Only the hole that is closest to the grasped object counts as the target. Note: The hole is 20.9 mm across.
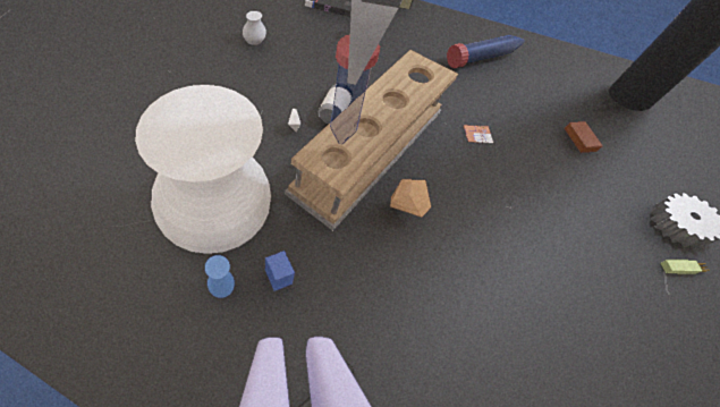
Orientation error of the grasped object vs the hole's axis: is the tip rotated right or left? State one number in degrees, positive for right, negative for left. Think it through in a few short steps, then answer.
Tip at (341,142)
50 mm back along its center line: (349,94)
If it were straight, that would be at (353,94)
The difference has a component of 4.0 px left
At about 1.52 px/mm, that's 4.0 / 1.52 = 2.6 mm
Its tail end leans asin(2.6 / 50) = 3° that way, so its tip points right
Final answer: +3
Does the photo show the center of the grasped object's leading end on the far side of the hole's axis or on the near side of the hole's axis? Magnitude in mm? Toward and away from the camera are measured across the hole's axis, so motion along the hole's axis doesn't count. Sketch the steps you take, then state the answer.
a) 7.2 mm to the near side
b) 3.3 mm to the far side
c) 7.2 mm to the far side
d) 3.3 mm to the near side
Tip at (341,142), hole at (336,156)
Gap along the axis ≈ 9.5 mm
Pushed straight in, it lands at (338,149)
Its miss has a component of 7.2 px to the far side
Scale that way ≈ 1.0 px/mm
Offset = 7.2 / 1.0 = 7.2 mm
Final answer: c
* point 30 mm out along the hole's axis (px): (342,131)
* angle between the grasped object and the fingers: 4 degrees
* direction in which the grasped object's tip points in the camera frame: [0.05, 0.56, 0.83]
